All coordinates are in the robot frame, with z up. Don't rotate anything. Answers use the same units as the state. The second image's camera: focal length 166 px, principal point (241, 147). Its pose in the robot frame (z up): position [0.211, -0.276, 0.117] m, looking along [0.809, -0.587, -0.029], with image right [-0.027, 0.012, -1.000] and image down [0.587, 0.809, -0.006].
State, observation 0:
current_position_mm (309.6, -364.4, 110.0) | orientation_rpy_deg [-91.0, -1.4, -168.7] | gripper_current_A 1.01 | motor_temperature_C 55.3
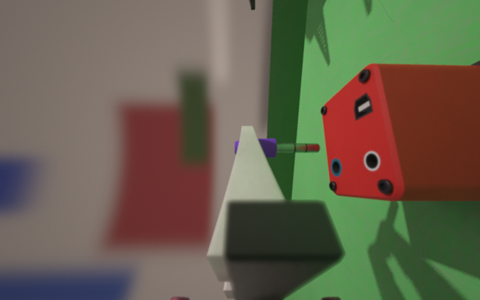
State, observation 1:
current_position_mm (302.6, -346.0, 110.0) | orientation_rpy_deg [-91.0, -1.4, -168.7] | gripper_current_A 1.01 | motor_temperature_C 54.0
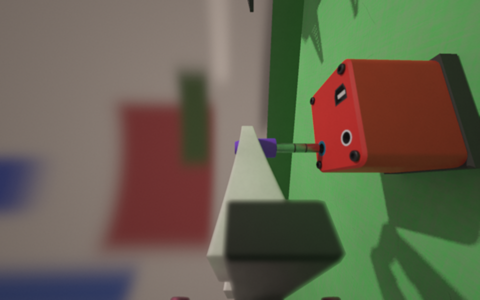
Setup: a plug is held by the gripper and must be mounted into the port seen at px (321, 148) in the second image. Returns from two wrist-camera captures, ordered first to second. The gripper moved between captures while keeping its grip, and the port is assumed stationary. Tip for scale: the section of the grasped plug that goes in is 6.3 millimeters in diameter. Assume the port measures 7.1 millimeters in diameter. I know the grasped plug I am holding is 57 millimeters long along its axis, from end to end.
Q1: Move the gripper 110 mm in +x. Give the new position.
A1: (412.6, -346.0, 110.0)
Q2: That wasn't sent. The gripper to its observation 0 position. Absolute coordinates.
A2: (309.6, -364.4, 110.0)
